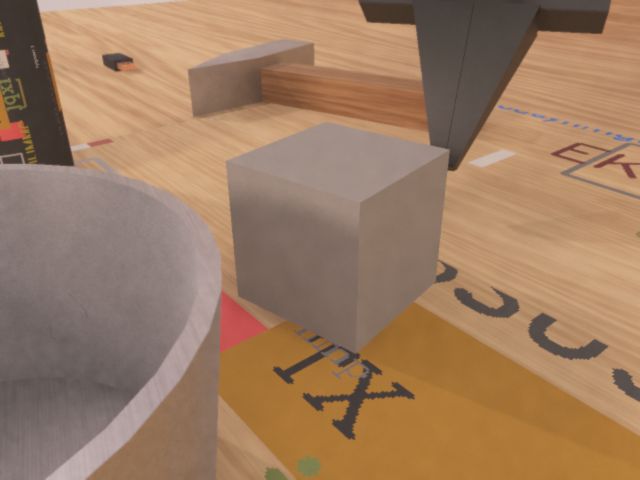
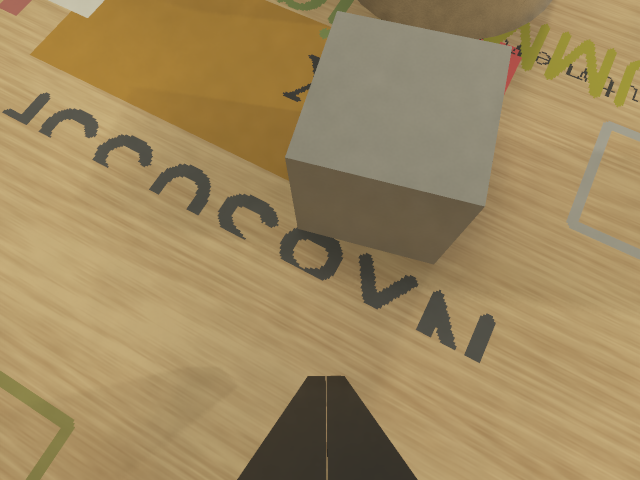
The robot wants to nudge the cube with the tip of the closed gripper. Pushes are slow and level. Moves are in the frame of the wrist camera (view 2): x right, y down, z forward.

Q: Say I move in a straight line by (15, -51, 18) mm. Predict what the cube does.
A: It slides along with almost no turn.

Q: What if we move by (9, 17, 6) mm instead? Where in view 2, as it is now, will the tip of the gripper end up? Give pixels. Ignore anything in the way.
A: (359, 439)

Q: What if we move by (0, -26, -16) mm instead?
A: (327, 295)

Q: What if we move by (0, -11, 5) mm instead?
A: (325, 339)

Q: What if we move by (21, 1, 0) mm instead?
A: (404, 389)
